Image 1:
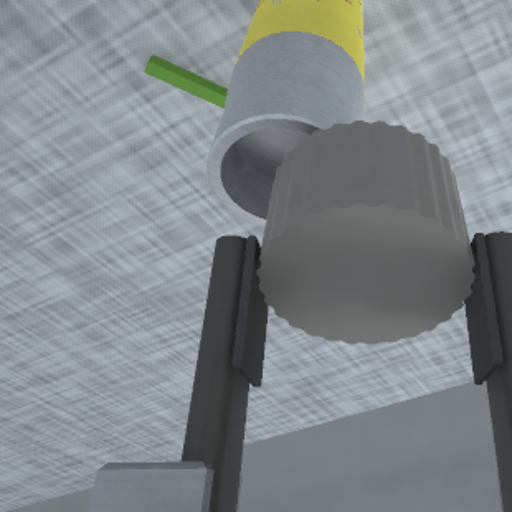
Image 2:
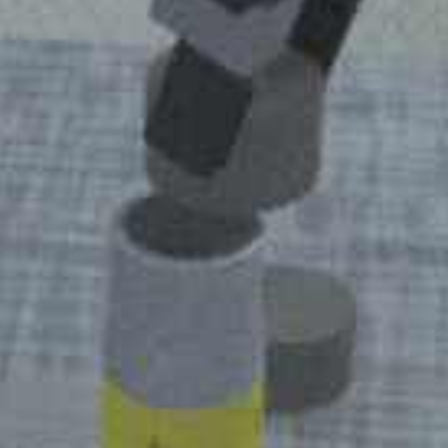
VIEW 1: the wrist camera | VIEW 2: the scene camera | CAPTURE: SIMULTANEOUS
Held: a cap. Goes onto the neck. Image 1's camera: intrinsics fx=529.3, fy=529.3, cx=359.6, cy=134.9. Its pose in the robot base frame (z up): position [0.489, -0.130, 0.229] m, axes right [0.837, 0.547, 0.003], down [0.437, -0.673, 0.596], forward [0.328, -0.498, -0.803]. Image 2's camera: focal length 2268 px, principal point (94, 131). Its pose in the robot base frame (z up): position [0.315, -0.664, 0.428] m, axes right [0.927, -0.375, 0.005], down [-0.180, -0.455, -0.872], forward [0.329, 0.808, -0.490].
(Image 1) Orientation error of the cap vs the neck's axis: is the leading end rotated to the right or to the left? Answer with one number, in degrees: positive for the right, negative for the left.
0
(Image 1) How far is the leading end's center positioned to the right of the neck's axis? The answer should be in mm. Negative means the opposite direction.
21.0
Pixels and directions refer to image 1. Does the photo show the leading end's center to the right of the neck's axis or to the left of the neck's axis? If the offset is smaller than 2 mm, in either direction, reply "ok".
right
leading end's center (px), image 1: (364, 194)
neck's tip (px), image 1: (283, 178)
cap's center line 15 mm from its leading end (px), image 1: (365, 240)
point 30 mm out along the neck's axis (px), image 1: (267, 271)
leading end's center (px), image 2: (231, 168)
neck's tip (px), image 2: (186, 223)
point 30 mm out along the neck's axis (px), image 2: (189, 119)
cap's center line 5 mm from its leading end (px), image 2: (232, 151)
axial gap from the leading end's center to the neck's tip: 6.0 mm
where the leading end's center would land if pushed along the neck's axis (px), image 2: (230, 188)
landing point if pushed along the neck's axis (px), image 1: (364, 179)
